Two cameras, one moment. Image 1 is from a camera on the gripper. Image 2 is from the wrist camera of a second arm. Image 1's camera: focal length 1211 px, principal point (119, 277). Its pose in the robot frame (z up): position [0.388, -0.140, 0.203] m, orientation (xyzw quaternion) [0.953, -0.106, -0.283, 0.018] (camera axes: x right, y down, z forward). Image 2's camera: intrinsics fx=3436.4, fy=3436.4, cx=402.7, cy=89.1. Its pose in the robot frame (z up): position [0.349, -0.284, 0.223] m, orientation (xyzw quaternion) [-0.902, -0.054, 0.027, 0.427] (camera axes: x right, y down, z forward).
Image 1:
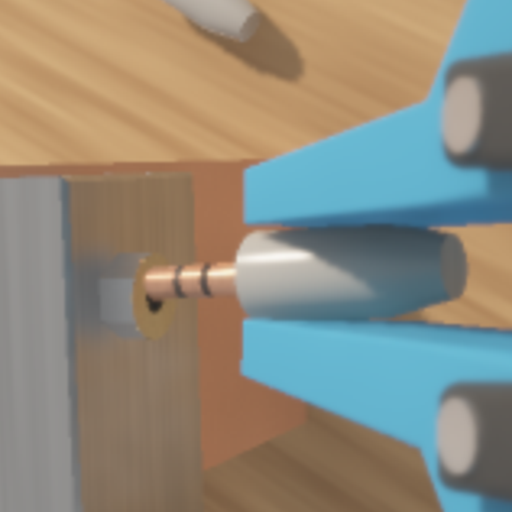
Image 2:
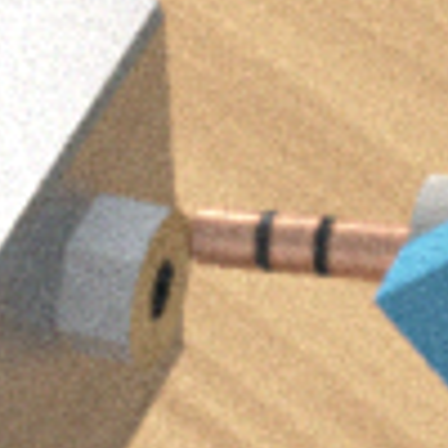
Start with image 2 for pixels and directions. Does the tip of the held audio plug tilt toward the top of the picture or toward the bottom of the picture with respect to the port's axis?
down
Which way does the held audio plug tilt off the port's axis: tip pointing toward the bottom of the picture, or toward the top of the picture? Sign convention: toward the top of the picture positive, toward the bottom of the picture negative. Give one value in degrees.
-7
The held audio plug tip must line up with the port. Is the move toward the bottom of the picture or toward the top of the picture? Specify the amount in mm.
down, 3.5 mm
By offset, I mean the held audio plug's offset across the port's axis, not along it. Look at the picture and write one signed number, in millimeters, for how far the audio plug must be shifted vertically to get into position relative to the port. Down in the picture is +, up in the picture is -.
+3.5 mm
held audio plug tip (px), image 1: (151, 283)
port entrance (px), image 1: (154, 296)
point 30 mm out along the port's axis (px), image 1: (416, 304)
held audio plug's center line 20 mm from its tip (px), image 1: (312, 274)
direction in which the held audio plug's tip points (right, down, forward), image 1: [-0.78, 0.05, 0.63]
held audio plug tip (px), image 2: (193, 234)
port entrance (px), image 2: (160, 289)
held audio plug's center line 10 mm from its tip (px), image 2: (359, 249)
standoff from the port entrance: 1.5 mm
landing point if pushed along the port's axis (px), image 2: (169, 229)
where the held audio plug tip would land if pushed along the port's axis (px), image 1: (139, 283)
